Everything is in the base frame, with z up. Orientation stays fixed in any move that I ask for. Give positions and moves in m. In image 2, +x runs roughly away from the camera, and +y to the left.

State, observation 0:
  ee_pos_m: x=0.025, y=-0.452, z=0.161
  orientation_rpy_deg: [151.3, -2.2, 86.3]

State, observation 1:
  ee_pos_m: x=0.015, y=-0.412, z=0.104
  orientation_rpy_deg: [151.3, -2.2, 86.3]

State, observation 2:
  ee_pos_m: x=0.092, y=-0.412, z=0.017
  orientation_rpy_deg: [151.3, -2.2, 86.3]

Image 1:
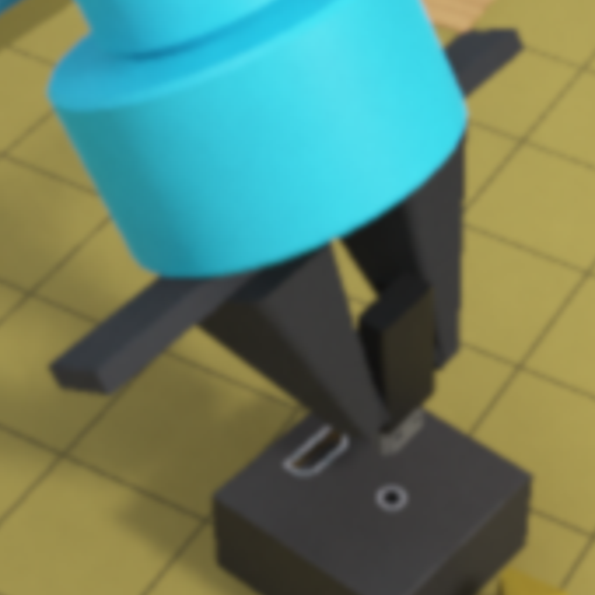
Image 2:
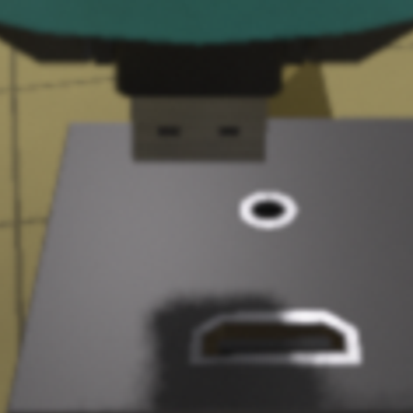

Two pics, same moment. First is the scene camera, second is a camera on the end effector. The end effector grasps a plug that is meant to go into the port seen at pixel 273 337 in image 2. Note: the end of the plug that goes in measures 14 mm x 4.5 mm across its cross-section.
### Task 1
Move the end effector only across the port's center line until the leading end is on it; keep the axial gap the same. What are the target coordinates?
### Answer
x=0.074, y=-0.418, z=0.017
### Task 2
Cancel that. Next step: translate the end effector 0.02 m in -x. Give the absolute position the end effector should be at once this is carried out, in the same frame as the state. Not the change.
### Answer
x=0.072, y=-0.412, z=0.017
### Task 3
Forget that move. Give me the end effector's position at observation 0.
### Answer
x=0.025, y=-0.452, z=0.161
